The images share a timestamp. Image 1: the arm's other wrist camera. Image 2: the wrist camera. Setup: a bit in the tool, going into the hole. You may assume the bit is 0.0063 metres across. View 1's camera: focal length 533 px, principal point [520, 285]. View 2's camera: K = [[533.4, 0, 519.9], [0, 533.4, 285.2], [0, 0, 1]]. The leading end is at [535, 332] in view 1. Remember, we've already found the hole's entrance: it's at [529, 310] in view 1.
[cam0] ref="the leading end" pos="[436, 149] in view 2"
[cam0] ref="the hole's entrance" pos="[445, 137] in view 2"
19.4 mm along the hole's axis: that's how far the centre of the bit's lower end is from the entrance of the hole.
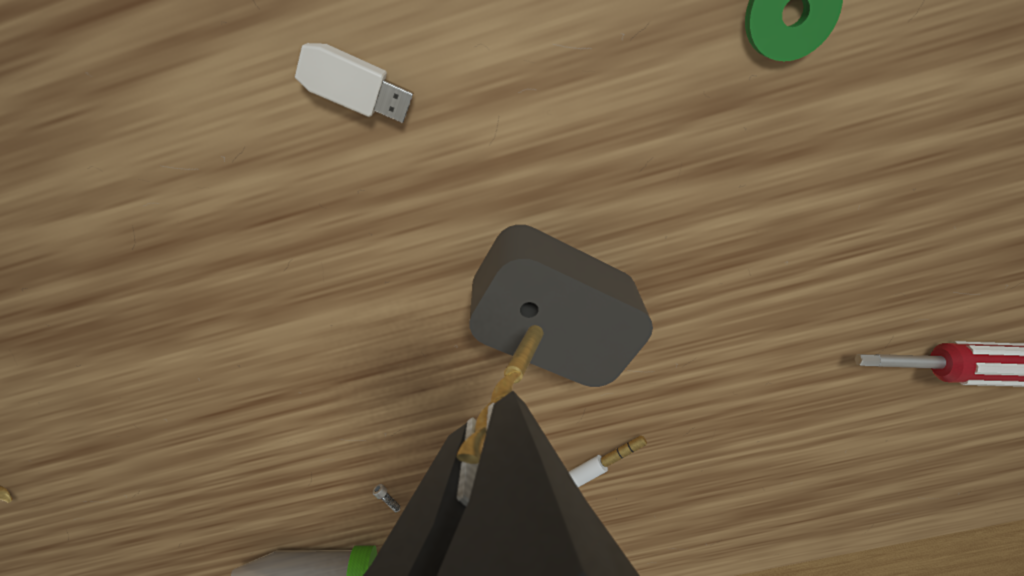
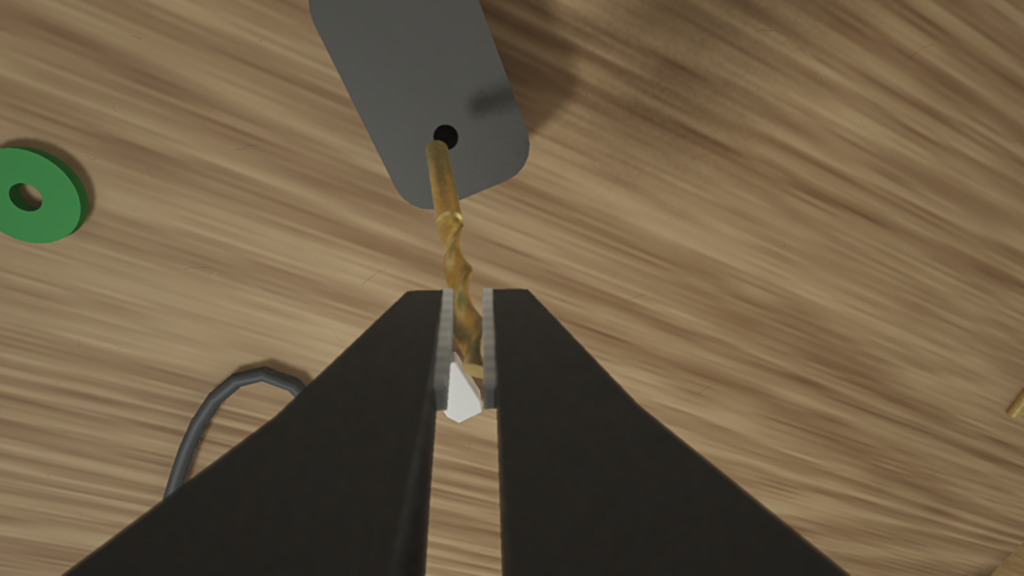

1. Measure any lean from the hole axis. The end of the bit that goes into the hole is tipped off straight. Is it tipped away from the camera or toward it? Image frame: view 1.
away
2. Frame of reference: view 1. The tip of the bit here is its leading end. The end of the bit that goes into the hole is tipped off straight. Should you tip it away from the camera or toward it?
toward
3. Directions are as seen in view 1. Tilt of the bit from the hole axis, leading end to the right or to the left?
Right
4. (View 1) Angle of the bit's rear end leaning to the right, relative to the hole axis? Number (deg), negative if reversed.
-15
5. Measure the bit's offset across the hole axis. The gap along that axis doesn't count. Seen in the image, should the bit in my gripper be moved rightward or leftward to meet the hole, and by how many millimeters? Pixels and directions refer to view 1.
Leftward, 2 mm
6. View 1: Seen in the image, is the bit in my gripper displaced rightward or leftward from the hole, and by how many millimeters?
Rightward, 2 mm
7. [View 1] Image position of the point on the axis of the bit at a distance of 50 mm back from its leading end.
[502, 395]
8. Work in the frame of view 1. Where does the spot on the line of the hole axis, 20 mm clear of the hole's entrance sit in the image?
[532, 338]
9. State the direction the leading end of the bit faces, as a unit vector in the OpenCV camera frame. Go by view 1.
[0.23, -0.31, 0.92]
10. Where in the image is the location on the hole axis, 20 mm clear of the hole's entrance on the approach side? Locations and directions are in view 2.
[446, 146]
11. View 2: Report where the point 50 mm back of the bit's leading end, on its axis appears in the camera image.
[456, 258]
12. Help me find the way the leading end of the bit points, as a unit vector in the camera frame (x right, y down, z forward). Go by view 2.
[-0.20, -0.66, 0.72]
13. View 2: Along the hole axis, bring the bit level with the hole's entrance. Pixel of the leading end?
[437, 140]
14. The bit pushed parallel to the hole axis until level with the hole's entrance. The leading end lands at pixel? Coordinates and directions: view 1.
[532, 305]
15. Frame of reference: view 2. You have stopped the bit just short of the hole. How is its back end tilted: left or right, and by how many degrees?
Right, 4°
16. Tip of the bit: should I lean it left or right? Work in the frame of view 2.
Right.
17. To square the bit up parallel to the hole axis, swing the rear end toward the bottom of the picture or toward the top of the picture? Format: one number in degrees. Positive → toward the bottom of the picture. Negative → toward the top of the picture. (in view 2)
-20
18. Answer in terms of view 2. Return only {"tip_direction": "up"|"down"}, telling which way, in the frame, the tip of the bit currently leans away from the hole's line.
{"tip_direction": "up"}
